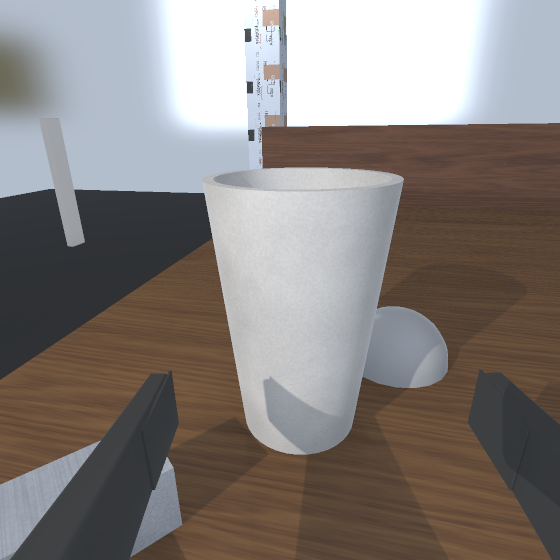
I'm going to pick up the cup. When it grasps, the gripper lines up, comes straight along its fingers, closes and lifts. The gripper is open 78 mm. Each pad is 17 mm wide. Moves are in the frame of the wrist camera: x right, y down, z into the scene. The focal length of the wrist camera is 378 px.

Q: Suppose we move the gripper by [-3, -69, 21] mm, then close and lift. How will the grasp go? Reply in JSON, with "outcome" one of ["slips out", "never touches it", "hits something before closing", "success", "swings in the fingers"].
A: {"outcome": "success"}

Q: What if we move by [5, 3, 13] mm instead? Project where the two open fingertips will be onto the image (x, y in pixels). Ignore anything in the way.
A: [204, 393] and [466, 393]

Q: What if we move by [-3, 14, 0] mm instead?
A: [164, 452] and [462, 452]

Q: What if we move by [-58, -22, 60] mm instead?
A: [76, 302] and [261, 301]

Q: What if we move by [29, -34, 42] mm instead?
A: [283, 272] and [491, 271]
